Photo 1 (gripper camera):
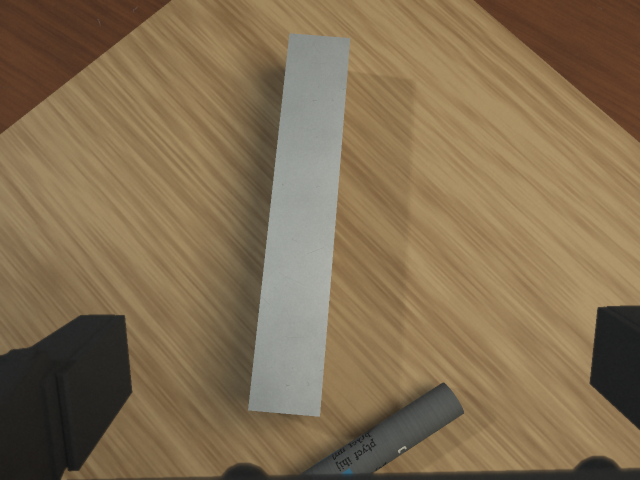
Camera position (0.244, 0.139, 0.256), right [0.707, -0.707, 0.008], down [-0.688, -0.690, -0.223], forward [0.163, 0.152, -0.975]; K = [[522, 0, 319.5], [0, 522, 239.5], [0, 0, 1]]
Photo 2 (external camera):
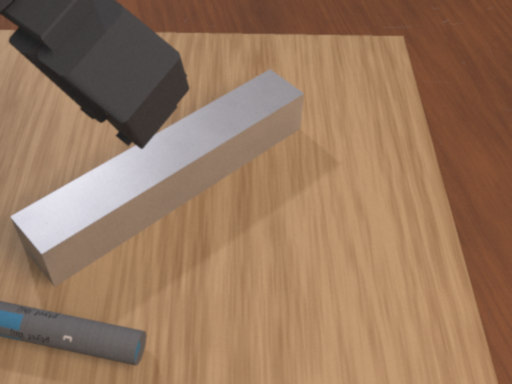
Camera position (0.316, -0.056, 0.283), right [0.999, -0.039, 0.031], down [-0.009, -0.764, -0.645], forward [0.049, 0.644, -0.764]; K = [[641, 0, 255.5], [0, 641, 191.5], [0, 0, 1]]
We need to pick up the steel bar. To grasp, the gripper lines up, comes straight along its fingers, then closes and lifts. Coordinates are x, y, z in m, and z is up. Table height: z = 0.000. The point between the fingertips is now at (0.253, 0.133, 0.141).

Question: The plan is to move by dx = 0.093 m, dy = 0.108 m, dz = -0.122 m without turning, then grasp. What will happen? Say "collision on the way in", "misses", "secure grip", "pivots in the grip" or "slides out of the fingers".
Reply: pivots in the grip

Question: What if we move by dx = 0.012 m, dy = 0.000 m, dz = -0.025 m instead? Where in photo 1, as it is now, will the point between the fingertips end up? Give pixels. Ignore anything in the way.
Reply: (384, 319)

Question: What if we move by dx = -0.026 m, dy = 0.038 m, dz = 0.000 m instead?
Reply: (153, 310)
